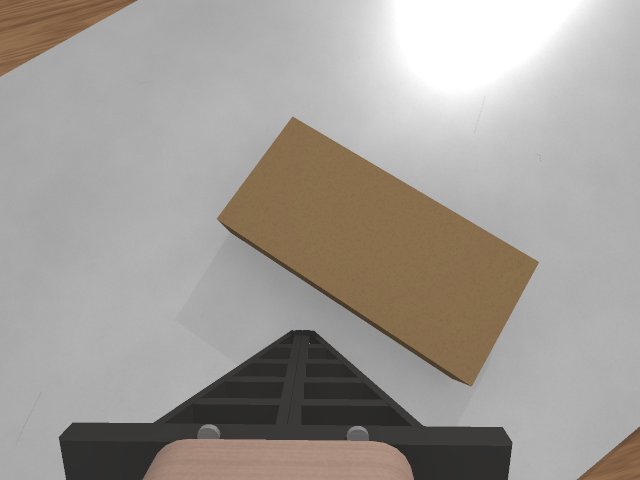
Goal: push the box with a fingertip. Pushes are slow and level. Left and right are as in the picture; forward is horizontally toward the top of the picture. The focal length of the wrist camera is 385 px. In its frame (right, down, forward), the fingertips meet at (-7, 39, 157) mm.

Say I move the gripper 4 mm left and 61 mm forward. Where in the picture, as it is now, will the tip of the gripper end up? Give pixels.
(295, 193)

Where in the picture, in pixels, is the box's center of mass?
(371, 245)

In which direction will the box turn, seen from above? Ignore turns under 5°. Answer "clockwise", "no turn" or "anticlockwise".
clockwise
